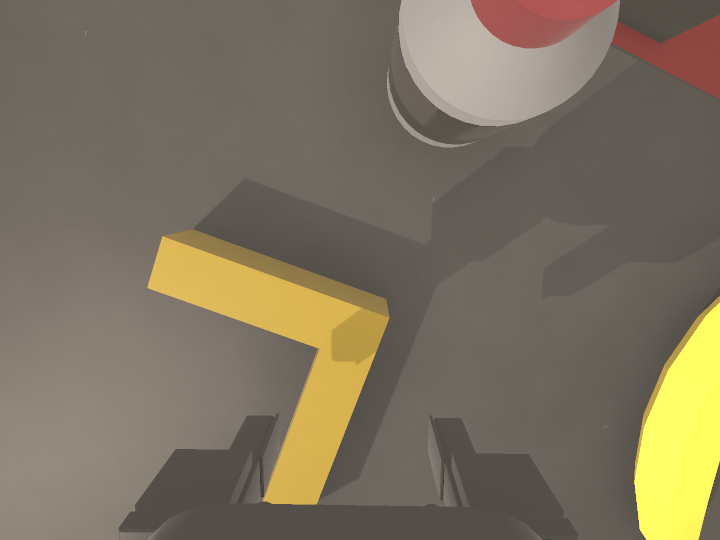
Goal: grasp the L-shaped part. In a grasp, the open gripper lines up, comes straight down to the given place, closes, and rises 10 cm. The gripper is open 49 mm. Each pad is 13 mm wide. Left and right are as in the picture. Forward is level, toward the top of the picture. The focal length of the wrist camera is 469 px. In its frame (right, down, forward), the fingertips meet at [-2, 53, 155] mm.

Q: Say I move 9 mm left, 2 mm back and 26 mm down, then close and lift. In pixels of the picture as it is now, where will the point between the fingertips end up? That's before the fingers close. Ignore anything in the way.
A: [331, 400]

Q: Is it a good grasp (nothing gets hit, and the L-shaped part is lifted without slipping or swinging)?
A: No
